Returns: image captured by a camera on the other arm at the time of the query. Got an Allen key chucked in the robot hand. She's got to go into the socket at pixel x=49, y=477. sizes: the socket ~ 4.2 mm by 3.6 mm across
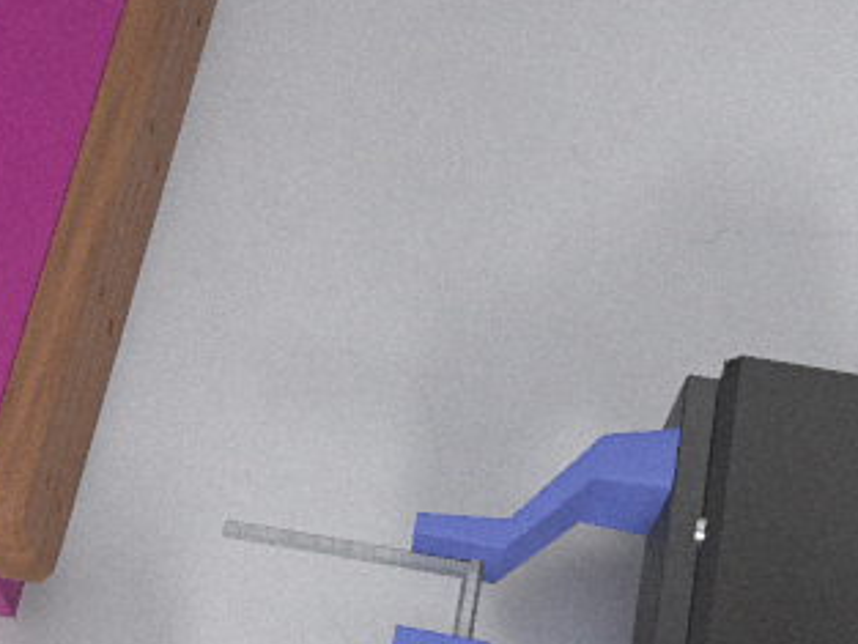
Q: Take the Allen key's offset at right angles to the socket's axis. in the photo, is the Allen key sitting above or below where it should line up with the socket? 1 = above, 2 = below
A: 2
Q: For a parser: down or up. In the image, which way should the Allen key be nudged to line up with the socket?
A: up
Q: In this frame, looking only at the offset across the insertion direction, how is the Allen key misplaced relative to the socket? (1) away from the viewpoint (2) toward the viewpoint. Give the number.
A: 1
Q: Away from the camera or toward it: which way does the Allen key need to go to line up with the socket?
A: toward
